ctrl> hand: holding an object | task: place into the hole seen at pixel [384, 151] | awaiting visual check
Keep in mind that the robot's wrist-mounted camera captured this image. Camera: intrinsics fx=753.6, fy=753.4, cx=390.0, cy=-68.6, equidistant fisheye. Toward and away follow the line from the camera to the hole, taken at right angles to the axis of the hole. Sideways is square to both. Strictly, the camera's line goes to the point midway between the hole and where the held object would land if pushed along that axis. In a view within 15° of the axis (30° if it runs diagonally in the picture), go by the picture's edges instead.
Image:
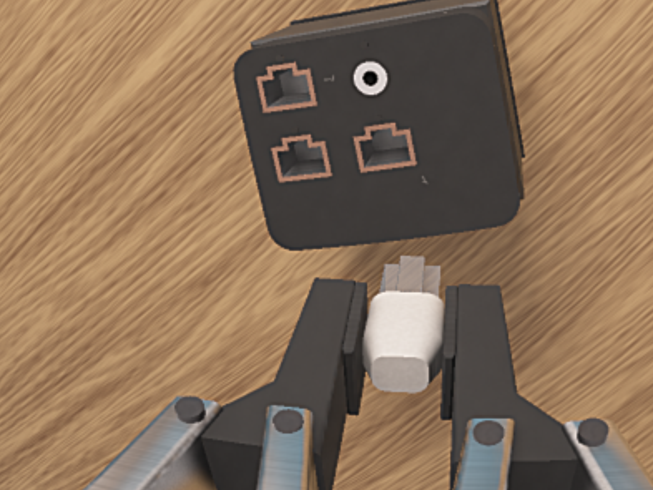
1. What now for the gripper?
Tilt the object's back end 5° to the left and 4° nearer to the camera, pivoting on its leading end. Turn it 12° anticlockwise, as seen from its back end. Shift the object 17.1 mm to the left and 13.3 mm nearer to the camera. Then push it straight in.
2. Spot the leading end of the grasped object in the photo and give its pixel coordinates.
[412, 277]
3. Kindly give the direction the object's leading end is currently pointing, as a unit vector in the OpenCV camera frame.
[0.09, -0.09, 0.99]
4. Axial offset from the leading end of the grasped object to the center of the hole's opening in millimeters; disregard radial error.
34.1 mm
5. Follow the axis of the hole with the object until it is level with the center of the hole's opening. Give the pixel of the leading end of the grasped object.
[429, 220]
